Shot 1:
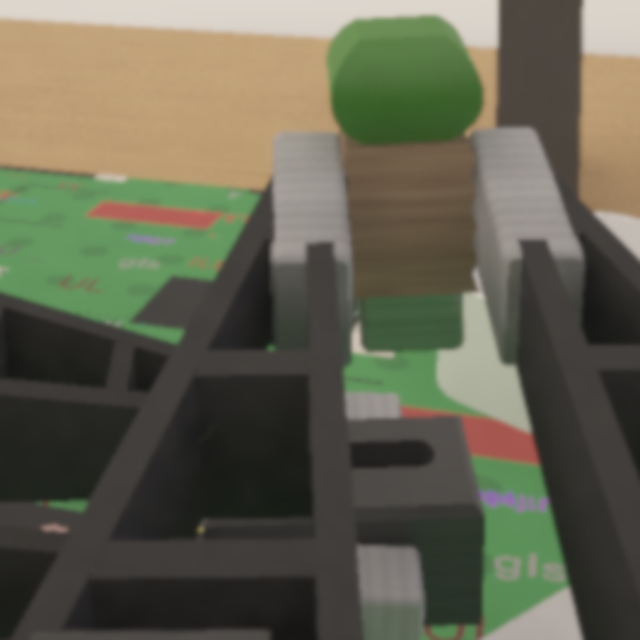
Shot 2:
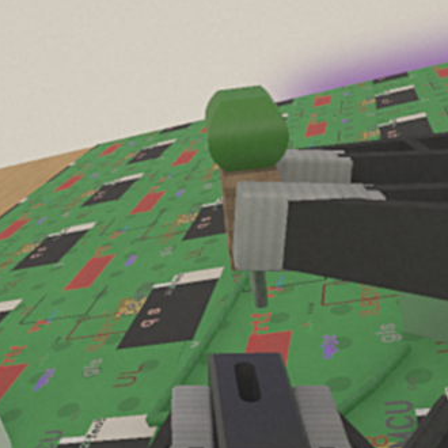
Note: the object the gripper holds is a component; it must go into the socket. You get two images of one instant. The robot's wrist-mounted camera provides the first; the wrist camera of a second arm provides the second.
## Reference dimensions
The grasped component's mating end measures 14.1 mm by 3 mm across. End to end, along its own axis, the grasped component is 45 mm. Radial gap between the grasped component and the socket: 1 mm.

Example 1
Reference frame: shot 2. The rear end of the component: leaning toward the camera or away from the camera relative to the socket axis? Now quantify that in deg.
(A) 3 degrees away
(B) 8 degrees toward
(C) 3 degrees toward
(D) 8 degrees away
C
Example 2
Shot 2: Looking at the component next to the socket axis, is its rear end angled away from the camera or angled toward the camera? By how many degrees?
3 degrees toward
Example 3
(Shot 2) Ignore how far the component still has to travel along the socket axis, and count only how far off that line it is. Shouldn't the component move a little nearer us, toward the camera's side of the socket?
Yes
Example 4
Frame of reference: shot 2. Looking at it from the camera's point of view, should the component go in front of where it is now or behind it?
front
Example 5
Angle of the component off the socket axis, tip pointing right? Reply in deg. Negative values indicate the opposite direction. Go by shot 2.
+7
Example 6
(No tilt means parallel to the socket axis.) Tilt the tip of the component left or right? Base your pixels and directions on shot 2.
Left
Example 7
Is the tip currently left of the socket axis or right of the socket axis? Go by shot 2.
right
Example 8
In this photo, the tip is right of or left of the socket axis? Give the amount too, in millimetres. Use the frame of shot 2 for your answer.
1.7 mm right
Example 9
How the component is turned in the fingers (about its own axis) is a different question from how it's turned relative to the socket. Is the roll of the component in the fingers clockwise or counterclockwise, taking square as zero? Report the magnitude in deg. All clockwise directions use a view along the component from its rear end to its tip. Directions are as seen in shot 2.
0 degrees
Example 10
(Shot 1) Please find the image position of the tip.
[412, 345]
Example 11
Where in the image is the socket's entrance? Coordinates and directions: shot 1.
[378, 454]
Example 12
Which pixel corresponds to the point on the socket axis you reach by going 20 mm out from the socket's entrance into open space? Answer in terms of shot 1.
[378, 335]
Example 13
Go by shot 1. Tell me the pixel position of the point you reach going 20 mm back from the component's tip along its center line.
[406, 206]
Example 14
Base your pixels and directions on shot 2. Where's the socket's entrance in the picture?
[247, 381]
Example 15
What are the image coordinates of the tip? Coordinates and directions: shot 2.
[258, 293]
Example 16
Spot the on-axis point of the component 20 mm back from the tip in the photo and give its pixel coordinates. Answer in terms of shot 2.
[251, 210]
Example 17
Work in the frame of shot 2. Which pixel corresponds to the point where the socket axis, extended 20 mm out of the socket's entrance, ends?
[250, 303]
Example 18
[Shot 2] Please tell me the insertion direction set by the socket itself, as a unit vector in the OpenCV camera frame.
[0.00, 0.92, 0.38]
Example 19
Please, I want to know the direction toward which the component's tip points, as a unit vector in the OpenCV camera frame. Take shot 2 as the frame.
[0.12, 0.90, 0.41]
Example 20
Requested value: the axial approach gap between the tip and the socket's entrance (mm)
20.2
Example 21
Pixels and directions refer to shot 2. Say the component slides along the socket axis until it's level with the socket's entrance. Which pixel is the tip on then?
[255, 370]
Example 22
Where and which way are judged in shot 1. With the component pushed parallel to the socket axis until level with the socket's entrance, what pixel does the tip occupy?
[411, 466]
